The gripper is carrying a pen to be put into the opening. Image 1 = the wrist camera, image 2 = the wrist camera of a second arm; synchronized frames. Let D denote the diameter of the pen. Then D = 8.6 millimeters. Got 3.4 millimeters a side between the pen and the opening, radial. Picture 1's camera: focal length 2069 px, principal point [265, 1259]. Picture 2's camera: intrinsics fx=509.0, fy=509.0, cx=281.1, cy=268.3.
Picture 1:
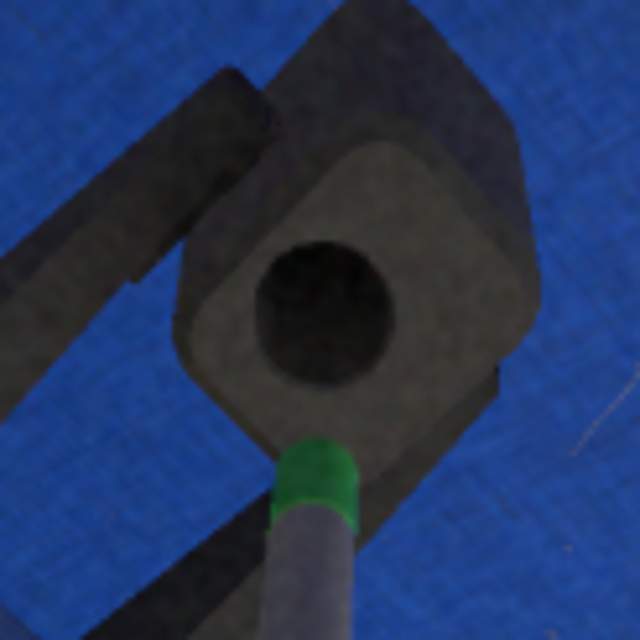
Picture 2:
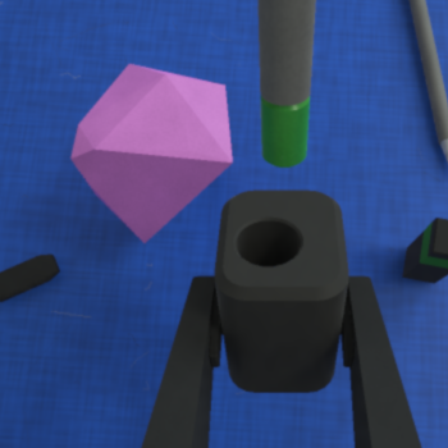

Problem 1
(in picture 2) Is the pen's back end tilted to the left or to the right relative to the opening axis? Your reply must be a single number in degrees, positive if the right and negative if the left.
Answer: 1
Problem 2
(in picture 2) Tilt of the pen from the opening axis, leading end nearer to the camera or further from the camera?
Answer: Further
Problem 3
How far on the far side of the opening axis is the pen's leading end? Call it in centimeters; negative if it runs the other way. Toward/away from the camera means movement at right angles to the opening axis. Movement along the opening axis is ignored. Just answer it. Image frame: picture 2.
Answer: -0.38
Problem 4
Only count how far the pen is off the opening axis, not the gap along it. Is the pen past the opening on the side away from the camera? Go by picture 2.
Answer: No
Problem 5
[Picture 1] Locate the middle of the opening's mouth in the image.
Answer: [321, 316]
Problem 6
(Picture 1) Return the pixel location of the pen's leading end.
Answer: [316, 473]
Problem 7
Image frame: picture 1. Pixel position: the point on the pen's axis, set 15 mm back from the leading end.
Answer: [311, 548]
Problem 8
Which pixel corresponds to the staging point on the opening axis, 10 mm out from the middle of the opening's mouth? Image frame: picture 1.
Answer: [320, 354]
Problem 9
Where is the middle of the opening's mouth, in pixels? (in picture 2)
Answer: [268, 240]
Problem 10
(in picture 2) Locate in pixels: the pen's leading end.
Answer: [284, 156]
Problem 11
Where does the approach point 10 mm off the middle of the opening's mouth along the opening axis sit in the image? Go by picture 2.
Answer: [267, 209]
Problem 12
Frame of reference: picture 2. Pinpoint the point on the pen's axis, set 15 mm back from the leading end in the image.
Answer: [285, 85]
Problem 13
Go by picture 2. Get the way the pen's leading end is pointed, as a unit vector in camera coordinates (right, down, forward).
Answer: [-0.01, 0.63, 0.78]
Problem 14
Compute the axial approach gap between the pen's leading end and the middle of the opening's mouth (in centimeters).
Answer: 2.67 cm
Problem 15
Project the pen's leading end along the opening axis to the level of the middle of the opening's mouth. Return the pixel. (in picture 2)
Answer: [283, 252]
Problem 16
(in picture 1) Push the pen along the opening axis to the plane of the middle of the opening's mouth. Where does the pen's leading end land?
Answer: [319, 363]
